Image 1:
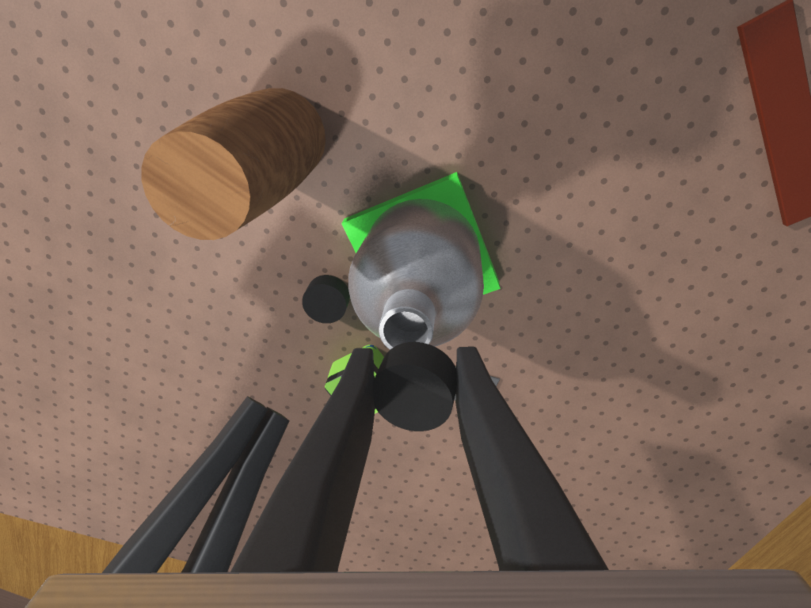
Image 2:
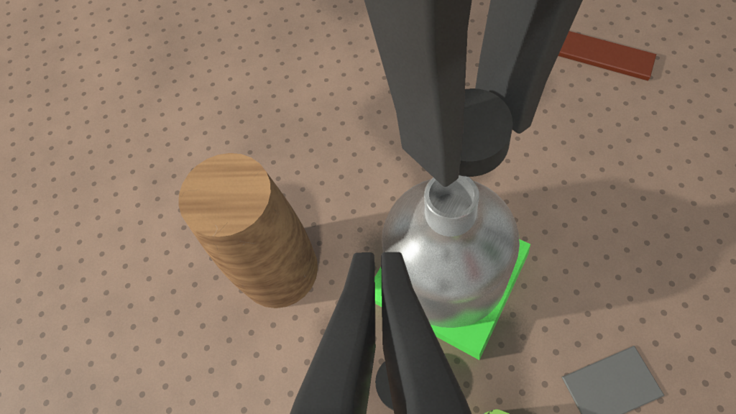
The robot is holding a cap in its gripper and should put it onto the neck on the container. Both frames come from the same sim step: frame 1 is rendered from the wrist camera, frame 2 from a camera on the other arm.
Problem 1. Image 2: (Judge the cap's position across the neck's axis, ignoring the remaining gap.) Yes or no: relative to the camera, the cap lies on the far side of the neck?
Yes
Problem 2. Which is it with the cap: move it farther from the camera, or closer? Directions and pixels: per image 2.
Move it closer to the camera, 5.4 mm.
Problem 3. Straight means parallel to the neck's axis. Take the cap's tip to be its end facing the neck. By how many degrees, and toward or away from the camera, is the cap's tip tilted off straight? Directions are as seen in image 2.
8 degrees, away from the camera.
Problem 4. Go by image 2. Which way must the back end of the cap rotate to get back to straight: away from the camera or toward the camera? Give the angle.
Away from the camera, 8°
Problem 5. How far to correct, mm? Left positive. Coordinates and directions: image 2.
5.4 mm
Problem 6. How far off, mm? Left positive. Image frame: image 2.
-5.4 mm
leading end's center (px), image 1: (419, 374)
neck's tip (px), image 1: (405, 331)
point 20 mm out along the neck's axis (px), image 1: (399, 358)
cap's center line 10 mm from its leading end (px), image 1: (413, 393)
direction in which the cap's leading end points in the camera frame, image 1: [0.22, -0.47, 0.85]
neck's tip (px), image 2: (451, 194)
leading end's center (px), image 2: (470, 141)
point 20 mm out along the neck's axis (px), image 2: (452, 168)
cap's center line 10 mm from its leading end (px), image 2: (470, 128)
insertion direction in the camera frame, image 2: [0.12, 0.45, 0.89]
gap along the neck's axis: 29.4 mm
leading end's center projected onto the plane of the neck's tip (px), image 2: (466, 183)
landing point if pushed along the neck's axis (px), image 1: (425, 332)
